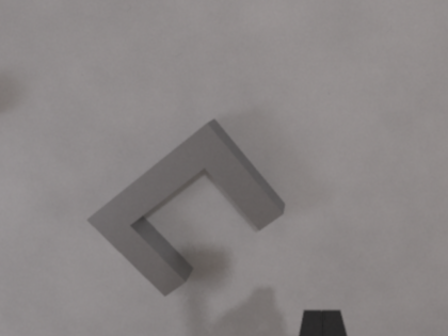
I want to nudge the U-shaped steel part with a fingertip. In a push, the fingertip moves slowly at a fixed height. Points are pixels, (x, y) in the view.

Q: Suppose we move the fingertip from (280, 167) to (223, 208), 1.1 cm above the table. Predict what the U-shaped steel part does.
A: It slides, and turns clockwise by about 20° (seen from above).
